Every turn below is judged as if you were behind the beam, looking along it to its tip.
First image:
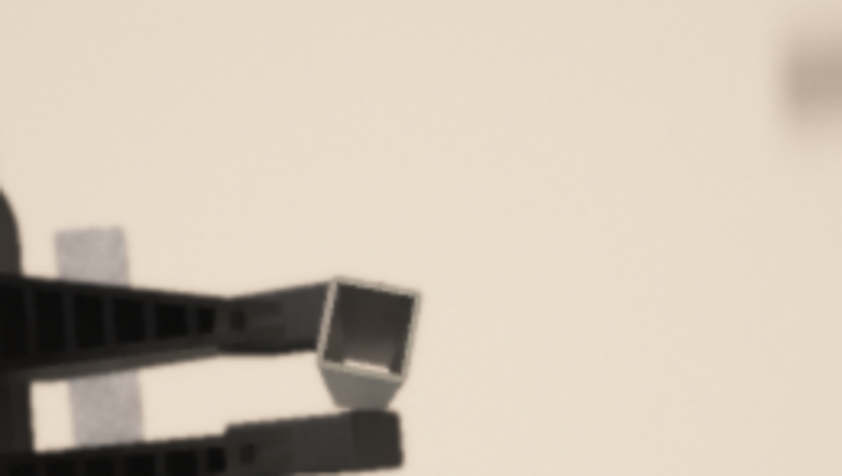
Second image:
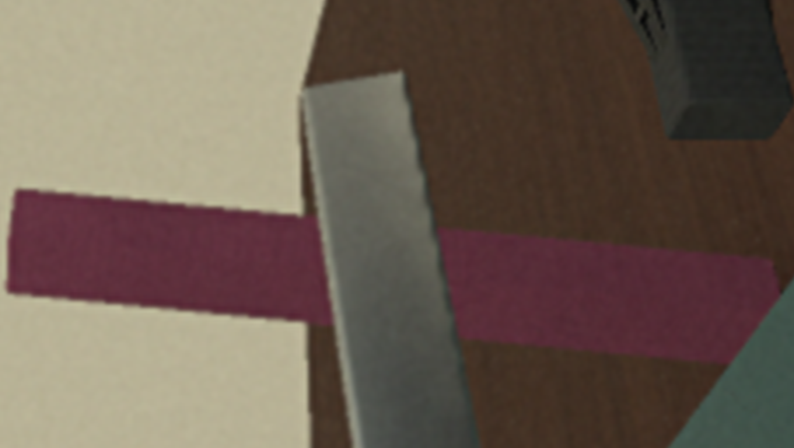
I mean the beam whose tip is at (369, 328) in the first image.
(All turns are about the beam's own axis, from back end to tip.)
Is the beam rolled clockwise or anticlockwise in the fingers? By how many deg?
15° anticlockwise

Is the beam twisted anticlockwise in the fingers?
yes

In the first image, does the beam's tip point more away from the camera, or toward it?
toward
